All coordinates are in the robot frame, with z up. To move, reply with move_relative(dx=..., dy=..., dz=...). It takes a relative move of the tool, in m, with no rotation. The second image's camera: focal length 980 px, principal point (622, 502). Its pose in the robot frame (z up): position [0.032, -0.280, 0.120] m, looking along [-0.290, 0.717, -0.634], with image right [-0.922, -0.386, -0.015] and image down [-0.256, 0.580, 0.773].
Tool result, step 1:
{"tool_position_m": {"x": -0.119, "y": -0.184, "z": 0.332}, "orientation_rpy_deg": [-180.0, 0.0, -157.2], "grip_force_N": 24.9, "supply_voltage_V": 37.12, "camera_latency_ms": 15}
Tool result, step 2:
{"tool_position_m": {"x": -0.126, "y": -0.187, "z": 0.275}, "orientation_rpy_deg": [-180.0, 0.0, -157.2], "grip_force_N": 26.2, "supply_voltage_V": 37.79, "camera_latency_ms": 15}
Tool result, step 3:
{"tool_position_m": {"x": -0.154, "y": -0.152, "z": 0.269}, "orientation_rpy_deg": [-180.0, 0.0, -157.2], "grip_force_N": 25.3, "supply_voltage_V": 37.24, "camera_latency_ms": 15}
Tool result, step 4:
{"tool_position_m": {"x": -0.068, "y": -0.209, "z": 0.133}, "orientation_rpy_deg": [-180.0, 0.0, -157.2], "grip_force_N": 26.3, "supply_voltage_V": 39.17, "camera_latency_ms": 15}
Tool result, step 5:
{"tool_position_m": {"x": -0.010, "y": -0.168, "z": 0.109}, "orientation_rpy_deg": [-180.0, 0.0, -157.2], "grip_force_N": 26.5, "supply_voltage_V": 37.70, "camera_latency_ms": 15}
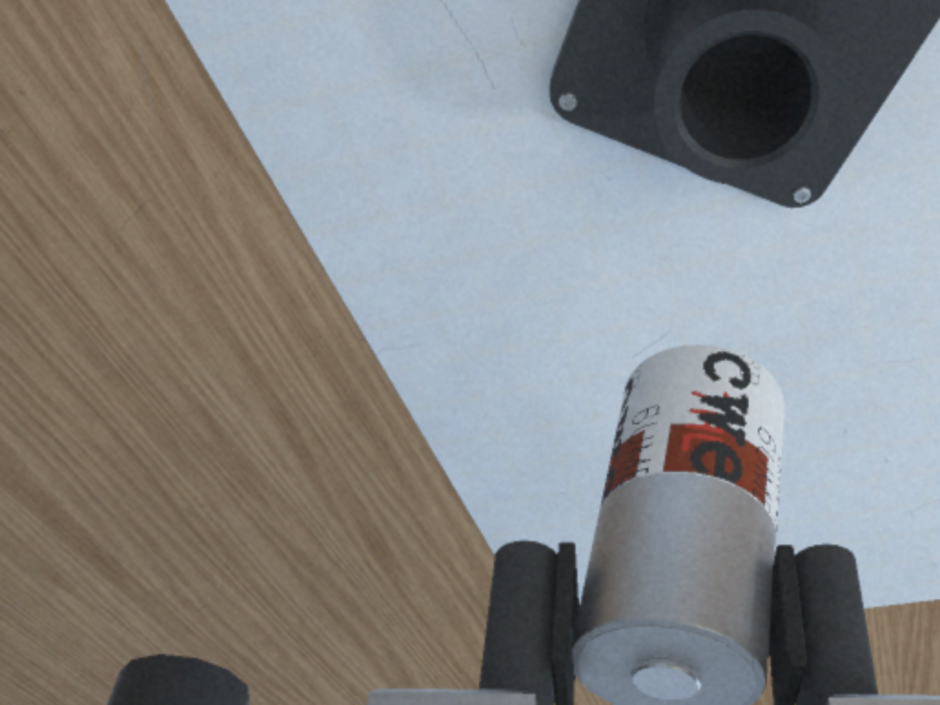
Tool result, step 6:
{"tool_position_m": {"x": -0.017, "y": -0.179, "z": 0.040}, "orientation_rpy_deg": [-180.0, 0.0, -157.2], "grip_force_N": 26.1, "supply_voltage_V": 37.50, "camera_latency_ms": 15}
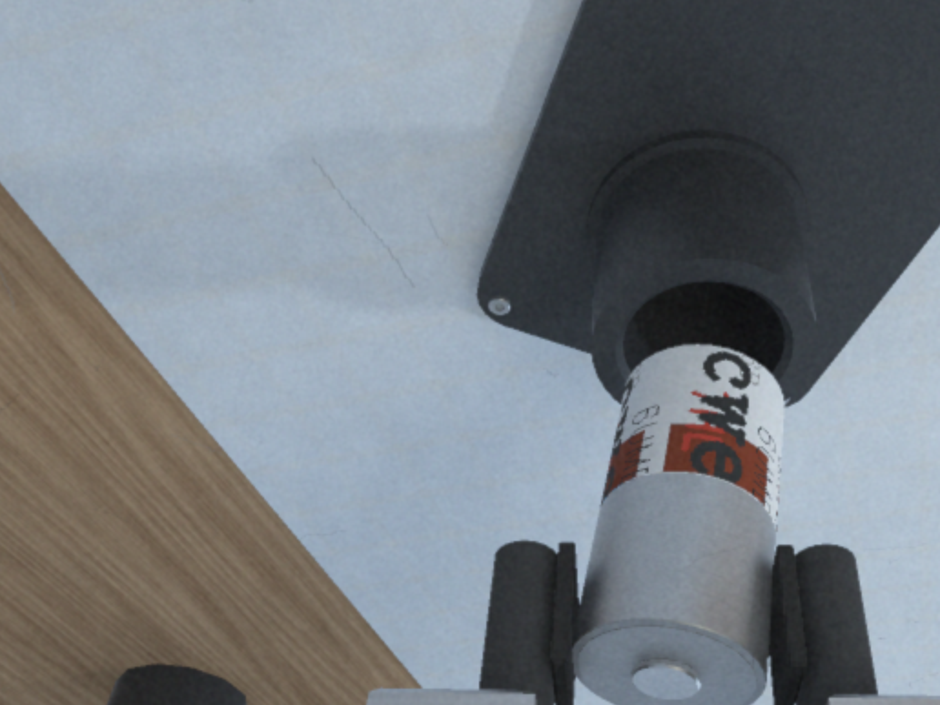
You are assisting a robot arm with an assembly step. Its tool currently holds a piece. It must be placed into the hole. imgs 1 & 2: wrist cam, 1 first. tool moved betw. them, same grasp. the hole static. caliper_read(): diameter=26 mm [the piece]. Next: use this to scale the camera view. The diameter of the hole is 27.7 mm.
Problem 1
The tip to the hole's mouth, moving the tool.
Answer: move_relative(dx=-0.001, dy=0.000, dz=-0.013)

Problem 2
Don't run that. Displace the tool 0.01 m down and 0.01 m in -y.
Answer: move_relative(dx=0.000, dy=-0.010, dz=-0.010)

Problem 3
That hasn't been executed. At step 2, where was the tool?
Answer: {"x": -0.126, "y": -0.187, "z": 0.275}
